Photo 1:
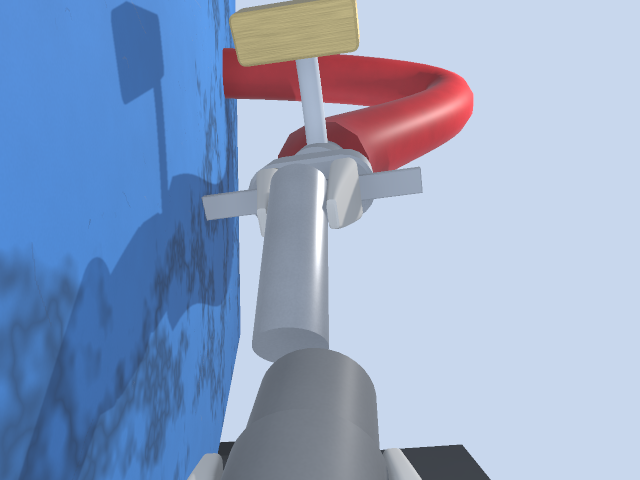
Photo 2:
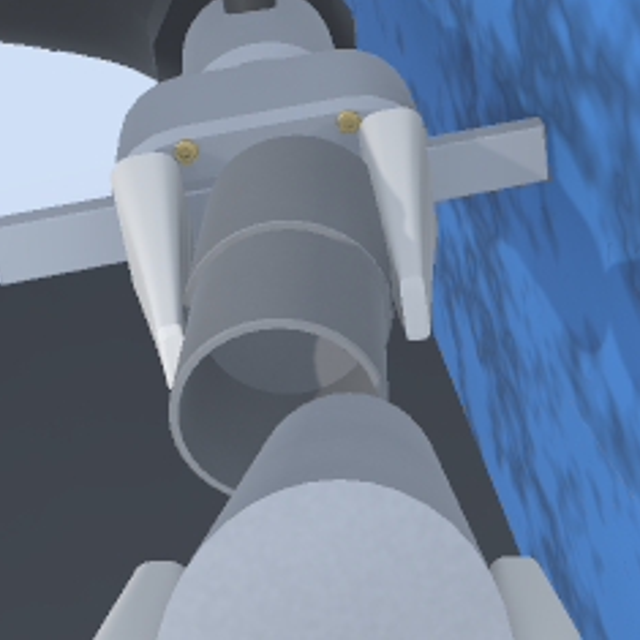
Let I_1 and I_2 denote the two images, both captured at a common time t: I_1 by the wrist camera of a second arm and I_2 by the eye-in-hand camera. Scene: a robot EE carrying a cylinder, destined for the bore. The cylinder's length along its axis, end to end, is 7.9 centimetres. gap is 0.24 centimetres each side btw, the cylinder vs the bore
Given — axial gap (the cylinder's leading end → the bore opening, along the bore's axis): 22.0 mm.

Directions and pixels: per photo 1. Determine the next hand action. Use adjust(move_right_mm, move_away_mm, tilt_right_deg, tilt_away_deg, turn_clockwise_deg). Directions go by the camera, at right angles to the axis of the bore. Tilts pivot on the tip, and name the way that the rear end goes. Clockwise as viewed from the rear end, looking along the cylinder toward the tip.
adjust(11.0, 0.8, 9, 30, 0)
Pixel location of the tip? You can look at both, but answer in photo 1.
(290, 347)
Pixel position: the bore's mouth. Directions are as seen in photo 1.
(317, 398)
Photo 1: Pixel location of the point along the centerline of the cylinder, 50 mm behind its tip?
(296, 234)
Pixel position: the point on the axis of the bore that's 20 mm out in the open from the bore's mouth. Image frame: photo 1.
(322, 359)
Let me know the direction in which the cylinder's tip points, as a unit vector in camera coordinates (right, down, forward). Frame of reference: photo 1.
[0.00, 0.75, -0.66]
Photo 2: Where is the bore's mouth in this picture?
(279, 415)
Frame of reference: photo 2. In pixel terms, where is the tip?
(347, 493)
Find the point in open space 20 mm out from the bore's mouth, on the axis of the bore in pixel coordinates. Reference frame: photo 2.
(270, 510)
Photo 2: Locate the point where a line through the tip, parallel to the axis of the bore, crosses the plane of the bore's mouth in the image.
(347, 390)
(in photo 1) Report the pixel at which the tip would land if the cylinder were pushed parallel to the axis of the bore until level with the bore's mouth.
(279, 388)
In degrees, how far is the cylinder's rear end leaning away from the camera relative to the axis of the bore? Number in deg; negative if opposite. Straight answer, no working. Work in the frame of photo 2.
-31
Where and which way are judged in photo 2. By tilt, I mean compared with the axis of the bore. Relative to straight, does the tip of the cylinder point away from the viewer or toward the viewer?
away
